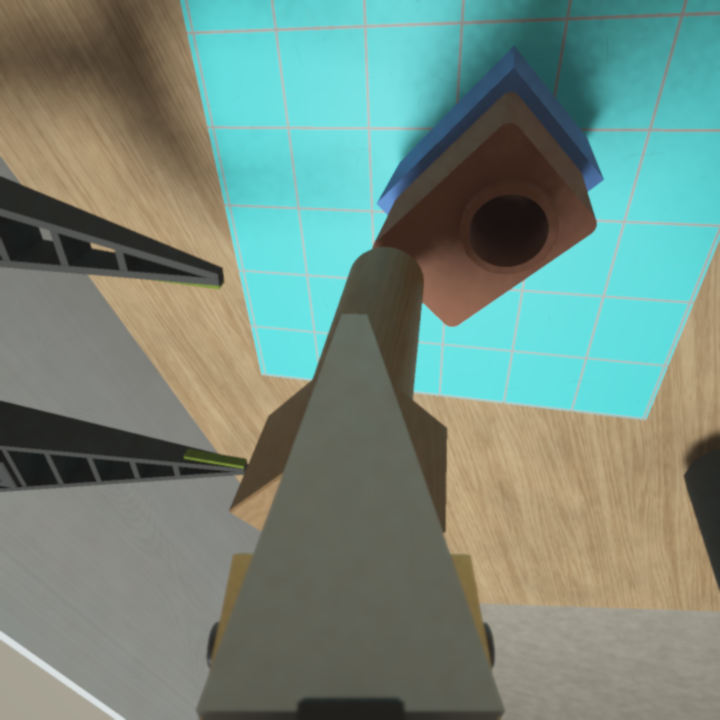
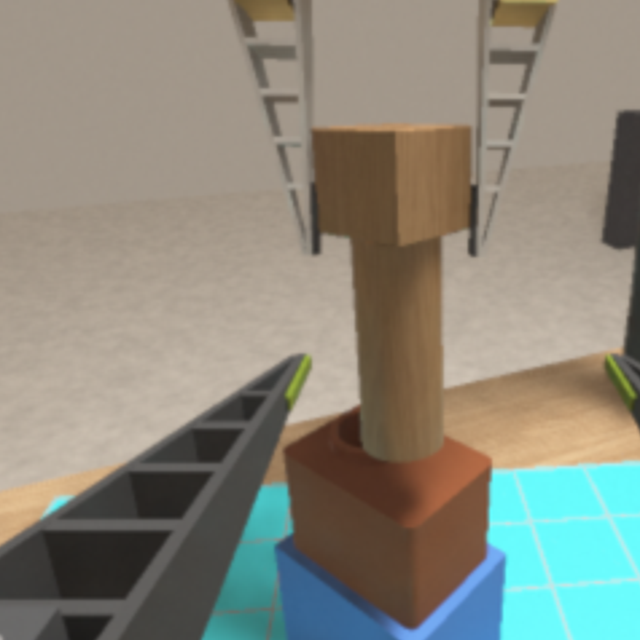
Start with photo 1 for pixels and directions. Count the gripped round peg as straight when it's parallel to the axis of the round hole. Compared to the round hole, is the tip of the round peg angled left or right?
Left.
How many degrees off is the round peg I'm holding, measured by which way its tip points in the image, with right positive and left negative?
-5°
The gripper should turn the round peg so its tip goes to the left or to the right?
So the tip goes to the right.
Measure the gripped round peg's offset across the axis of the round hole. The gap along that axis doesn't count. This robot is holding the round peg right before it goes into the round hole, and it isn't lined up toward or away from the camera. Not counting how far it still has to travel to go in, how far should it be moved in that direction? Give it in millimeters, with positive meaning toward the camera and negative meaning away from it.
+19 mm
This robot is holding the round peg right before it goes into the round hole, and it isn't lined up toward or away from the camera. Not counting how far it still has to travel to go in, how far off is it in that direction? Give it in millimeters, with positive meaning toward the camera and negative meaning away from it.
-19 mm
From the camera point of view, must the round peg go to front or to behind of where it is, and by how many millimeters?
To front, 19 mm
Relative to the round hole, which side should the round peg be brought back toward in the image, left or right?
Right
